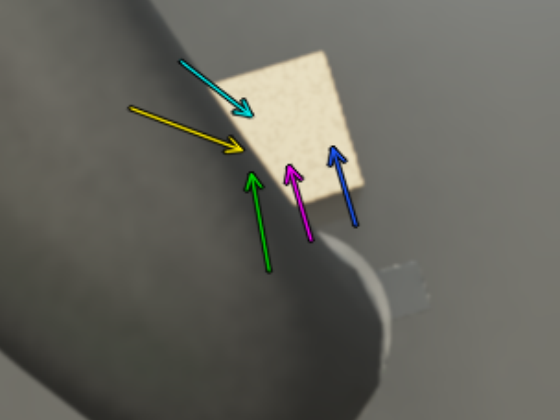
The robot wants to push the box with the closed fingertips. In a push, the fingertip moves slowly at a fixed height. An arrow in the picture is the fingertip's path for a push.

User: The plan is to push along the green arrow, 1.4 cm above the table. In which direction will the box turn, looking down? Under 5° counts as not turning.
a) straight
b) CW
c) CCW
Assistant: b

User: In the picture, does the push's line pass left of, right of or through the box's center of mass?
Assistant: Left of it

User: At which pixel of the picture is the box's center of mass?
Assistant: (280, 138)

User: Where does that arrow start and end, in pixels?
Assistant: From (269, 270) to (251, 174)
